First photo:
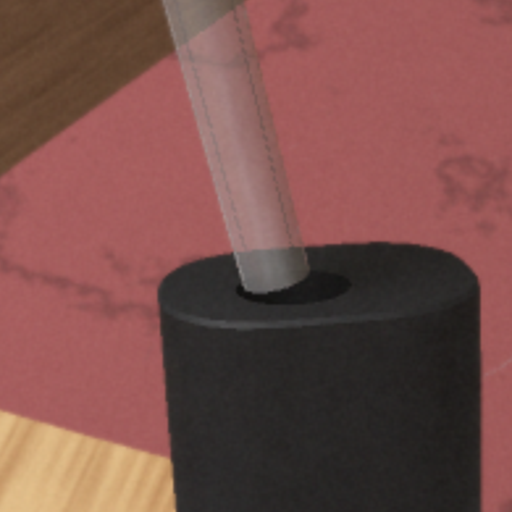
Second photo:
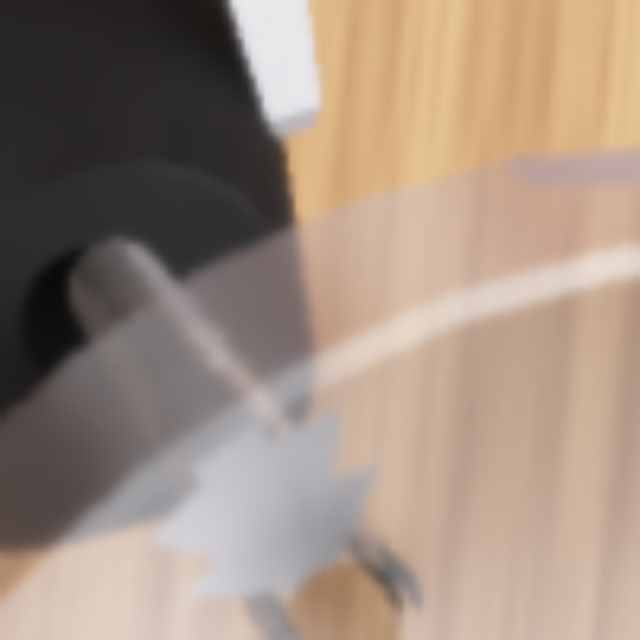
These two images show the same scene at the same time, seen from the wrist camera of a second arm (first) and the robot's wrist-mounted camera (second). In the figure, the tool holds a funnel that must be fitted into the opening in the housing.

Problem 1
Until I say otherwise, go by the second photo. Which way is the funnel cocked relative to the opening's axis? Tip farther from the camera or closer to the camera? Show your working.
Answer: Tip at [117, 288]
30 mm back along its center line: [239, 467]
If it were straight, that would be at [116, 521]
The difference has a component of 50.1 px closer to the camera
At about 20.91 px/mm, that's 50.1 / 20.91 = 2.4 mm
Its rear end leans asin(2.4 / 30) = 5° that way, so its tip points farther from the camera
Final answer: farther

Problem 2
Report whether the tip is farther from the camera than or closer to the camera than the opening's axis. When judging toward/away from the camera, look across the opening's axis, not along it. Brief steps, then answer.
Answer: The second photo: tip at [117, 288], opening at [104, 324]
The first photo: tip at [276, 278], opening at [293, 287]
Let g be the gap along the axis, d the offset away from the second photo's camera, and s the offset to the right in the second photo
s ≈ 0.7 mm
In the second photo it looks -1.9 mm out along the axis: 0.35 g + 0.94 d = -1.9
In the first photo it looks 0.7 mm out along the axis: 0.96 g + 0.29 d + 0.07 s = 0.7
Solving: g = 1.5 mm, d = -2.6 mm
Final answer: closer
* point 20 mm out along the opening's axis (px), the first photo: [280, 26]
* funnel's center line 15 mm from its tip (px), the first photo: [226, 87]
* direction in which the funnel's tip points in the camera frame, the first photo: [0.24, 0.94, 0.24]
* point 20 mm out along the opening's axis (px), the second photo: [102, 473]
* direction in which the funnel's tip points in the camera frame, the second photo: [-0.28, -0.14, 0.95]
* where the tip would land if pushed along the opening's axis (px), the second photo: [117, 278]
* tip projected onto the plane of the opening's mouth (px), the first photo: [277, 297]
